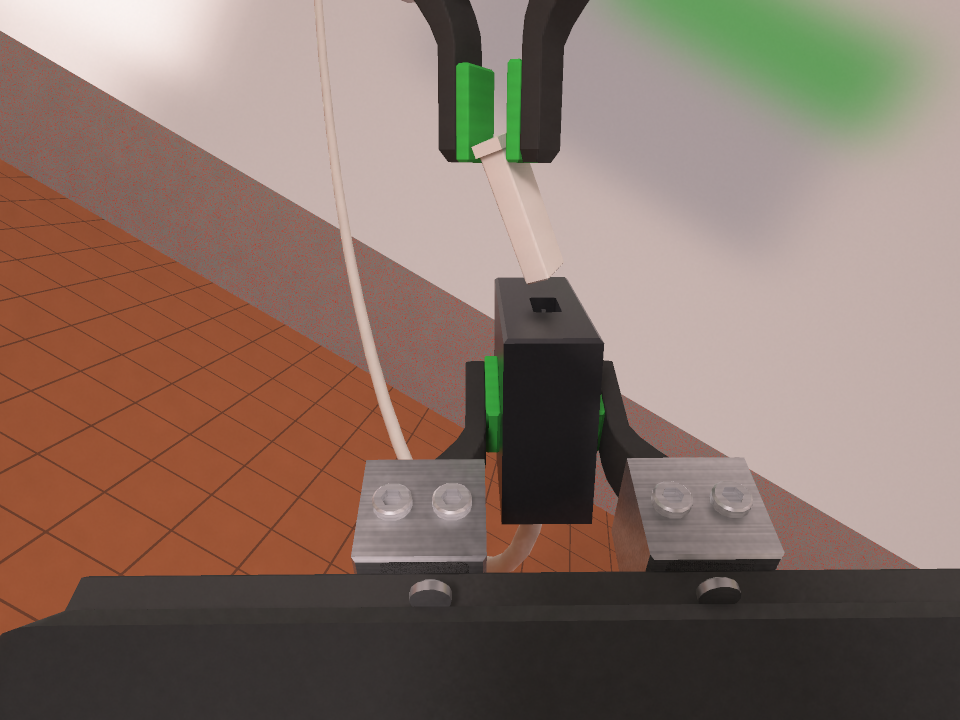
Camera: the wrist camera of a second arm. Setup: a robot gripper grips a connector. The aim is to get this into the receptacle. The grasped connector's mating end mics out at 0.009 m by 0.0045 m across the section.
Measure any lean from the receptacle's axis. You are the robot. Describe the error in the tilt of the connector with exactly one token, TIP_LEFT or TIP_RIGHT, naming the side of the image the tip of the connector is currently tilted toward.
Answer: TIP_RIGHT
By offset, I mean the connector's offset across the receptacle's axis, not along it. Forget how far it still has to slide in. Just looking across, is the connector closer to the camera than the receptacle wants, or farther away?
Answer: farther away
